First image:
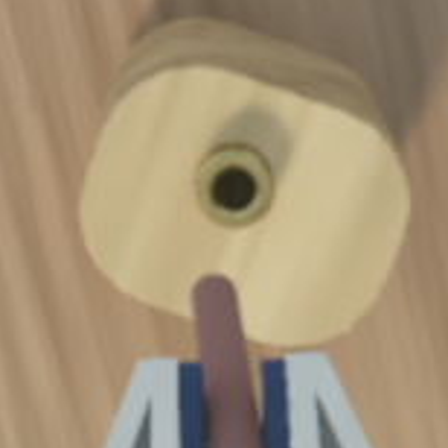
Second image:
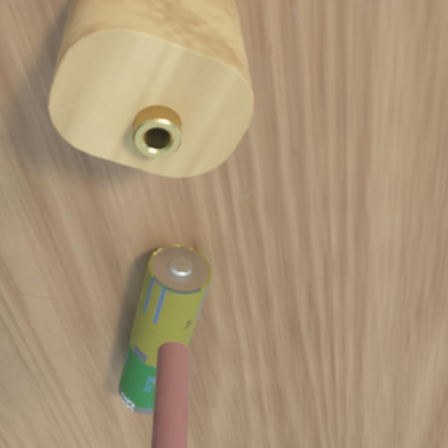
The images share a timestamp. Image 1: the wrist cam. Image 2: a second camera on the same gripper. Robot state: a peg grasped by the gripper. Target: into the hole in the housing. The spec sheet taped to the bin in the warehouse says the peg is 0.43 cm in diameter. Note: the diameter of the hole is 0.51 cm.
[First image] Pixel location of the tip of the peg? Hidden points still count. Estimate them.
(214, 295)
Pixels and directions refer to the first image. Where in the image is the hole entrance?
(234, 190)
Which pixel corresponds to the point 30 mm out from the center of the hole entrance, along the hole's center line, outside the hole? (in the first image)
(239, 265)
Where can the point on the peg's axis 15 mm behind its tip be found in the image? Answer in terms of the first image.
(223, 362)
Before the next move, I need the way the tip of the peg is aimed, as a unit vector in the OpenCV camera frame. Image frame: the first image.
[-0.04, -0.40, 0.92]
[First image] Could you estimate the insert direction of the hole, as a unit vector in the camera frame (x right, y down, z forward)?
[0.01, -0.32, 0.95]
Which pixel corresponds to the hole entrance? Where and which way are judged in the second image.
(157, 140)
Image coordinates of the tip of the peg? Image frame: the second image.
(173, 352)
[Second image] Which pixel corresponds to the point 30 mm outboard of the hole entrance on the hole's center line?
(155, 265)
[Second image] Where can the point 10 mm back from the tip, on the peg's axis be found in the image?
(170, 418)
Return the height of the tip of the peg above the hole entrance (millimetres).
44.0
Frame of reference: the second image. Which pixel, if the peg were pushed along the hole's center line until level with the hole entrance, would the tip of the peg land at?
(170, 146)
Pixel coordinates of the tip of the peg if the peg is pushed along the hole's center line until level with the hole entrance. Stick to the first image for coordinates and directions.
(212, 180)
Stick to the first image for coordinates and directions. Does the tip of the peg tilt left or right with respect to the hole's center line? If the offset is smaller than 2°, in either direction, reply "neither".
left
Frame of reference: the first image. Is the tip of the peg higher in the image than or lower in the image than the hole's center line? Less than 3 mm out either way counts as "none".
none
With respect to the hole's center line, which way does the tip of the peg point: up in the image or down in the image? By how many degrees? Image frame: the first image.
5° up
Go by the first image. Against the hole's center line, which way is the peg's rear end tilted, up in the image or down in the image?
down
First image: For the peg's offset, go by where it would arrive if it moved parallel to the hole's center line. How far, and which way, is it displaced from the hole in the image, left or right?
2.5 mm left
